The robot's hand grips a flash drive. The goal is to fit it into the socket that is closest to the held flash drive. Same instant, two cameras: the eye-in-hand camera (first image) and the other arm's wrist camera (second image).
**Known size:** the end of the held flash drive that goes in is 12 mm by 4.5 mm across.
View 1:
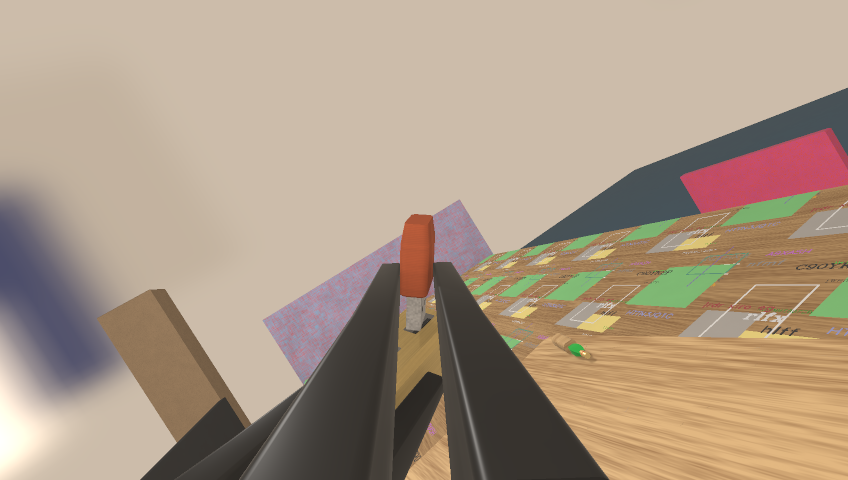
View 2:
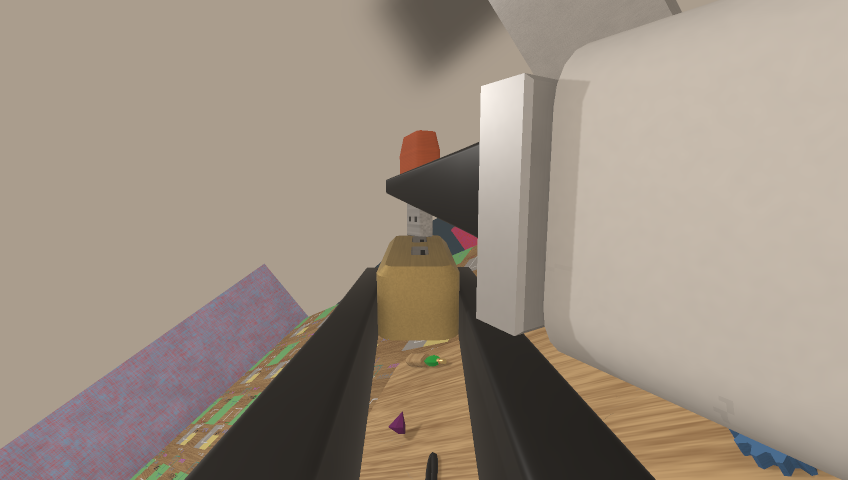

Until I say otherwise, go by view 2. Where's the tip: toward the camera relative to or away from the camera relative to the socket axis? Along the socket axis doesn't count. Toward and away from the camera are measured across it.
toward

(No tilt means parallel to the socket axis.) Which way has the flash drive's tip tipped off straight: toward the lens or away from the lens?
Toward the lens, by 5°.

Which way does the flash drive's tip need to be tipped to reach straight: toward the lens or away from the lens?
Away from the lens, by 5°.

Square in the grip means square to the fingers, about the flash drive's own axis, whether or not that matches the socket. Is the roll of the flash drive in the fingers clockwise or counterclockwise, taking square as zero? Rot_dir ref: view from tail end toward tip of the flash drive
clockwise

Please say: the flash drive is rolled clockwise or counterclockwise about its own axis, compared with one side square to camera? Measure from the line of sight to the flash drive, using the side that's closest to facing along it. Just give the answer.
counterclockwise

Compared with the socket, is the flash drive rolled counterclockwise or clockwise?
counterclockwise

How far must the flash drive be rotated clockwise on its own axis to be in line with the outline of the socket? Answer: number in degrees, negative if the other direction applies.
22

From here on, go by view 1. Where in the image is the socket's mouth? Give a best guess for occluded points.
x=419, y=322

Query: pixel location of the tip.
x=416, y=321

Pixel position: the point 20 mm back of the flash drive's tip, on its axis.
x=417, y=262

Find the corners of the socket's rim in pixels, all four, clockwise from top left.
x=402, y=329, x=422, y=312, x=435, y=315, x=416, y=334

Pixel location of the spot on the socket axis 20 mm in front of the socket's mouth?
x=418, y=265

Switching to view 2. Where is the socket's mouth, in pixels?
x=419, y=239

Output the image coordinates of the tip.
x=419, y=236

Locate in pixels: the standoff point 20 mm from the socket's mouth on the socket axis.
x=419, y=180

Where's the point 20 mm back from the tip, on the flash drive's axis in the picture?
x=419, y=176

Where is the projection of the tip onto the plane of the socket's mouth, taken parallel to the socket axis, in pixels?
x=419, y=240

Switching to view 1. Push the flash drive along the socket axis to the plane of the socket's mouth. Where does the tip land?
x=416, y=325

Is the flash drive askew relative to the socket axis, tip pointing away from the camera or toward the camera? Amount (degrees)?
toward, 4°

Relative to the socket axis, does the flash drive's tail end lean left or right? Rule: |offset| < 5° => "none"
none
